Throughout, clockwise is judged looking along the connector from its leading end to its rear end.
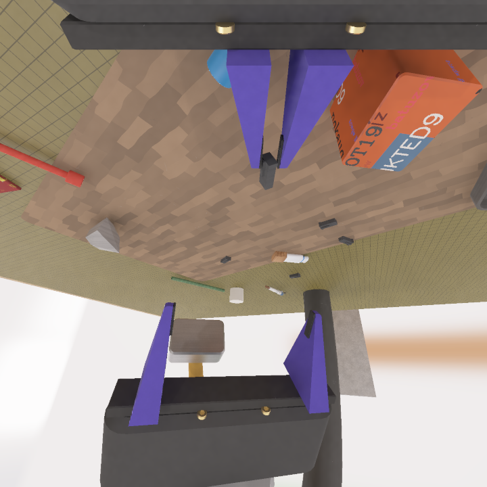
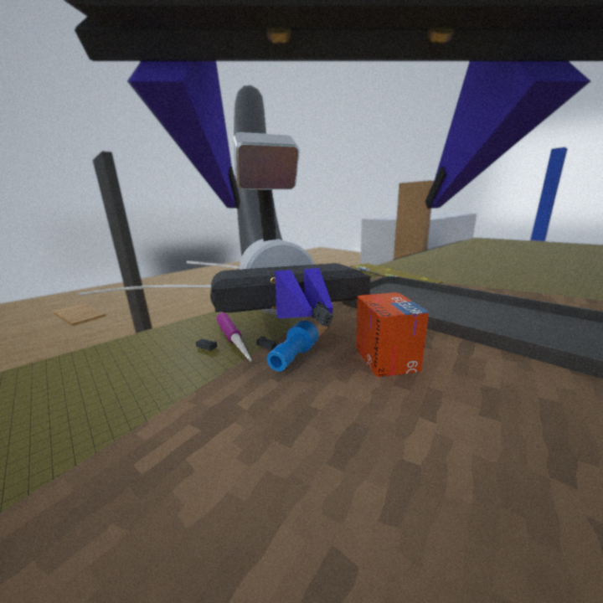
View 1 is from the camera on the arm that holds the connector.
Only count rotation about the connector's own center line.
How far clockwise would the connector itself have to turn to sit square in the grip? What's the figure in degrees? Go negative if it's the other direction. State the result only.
-25
